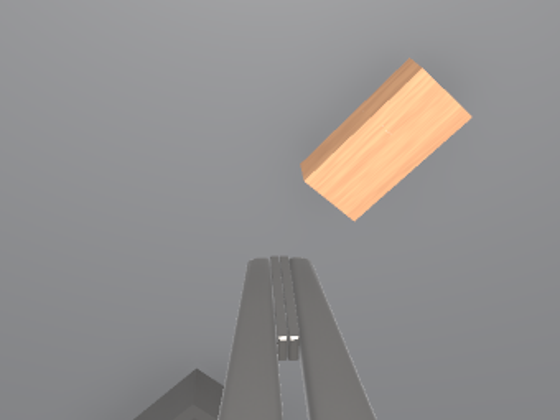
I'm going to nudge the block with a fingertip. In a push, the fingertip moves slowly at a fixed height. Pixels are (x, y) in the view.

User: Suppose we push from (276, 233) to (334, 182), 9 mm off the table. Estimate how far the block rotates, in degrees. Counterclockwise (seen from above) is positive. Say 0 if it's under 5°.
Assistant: 0
